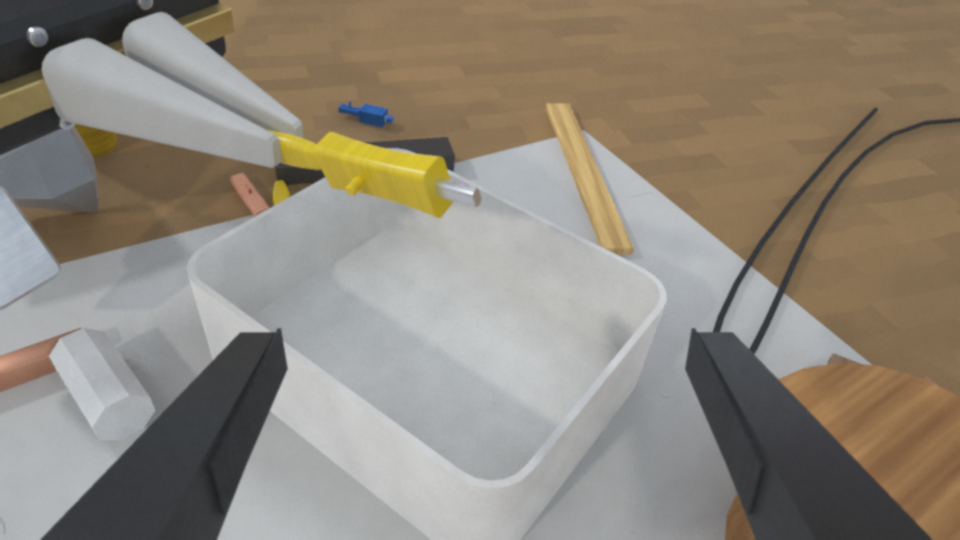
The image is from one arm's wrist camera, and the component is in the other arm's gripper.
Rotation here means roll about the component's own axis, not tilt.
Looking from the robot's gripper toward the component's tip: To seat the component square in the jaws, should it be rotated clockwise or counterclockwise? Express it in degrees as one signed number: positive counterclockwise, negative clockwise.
+13.7

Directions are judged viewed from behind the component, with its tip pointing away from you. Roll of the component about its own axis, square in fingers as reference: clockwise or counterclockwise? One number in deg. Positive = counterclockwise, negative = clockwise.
-13.7
